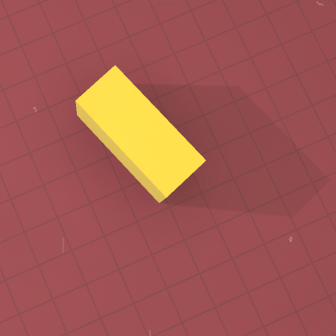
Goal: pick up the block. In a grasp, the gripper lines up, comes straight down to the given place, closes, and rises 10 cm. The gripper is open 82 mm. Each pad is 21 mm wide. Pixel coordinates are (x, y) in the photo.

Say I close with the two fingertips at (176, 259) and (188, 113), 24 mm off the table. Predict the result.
It slips out as the fingers close.
